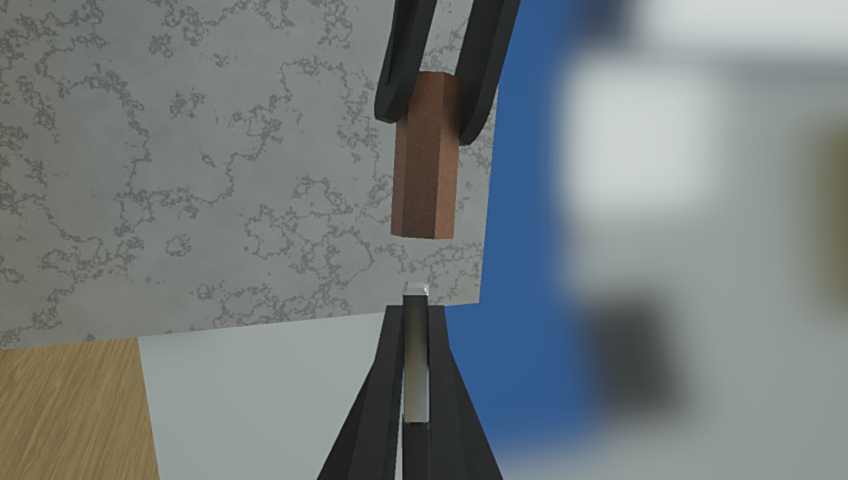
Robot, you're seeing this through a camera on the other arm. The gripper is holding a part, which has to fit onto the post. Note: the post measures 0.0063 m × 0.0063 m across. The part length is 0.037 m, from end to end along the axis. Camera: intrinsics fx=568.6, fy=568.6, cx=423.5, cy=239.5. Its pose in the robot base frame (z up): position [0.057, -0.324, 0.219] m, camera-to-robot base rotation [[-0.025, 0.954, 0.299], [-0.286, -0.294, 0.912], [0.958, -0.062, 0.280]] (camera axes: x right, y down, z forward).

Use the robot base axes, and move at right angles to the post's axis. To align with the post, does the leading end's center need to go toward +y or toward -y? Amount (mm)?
0.3 mm -y
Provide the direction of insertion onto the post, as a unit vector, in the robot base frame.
[1.00, 0.00, 0.03]
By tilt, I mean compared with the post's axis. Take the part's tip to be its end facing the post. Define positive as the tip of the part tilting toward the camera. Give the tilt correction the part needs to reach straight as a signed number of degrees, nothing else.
-14.2
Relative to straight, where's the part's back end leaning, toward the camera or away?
It's leaning away from the camera.
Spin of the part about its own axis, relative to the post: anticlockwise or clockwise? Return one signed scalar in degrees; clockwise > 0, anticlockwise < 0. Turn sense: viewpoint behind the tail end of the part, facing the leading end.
-22.6
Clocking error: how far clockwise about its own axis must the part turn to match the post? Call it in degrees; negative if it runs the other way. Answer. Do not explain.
22.6
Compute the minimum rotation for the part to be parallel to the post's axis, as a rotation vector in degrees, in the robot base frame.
[0, -7, 13]
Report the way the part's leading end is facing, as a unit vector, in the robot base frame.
[0.97, -0.22, -0.10]
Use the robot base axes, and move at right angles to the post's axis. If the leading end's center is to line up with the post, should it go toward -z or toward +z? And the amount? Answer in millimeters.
1.6 mm -z
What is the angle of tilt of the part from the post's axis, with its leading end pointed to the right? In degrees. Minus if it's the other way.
-3.4
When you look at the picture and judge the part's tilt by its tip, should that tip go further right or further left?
The tip should go further right.
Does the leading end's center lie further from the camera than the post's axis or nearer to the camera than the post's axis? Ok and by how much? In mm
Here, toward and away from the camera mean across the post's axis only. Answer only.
0.7 mm further
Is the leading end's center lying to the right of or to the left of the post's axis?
Right
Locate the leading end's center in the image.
(421, 237)
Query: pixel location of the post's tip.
(415, 285)
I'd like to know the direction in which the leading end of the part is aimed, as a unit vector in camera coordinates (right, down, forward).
[-0.06, 1.00, 0.06]
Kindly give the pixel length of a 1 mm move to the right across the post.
4.1
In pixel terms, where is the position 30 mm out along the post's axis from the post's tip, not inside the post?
(414, 162)
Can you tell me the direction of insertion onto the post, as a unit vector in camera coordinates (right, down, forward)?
[0.00, 0.95, 0.31]
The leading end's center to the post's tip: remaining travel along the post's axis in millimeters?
12.1 mm
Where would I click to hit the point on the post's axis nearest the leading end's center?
(415, 237)
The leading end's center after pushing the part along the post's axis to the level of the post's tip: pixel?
(421, 283)
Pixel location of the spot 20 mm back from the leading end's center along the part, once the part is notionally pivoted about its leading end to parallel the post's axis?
(421, 153)
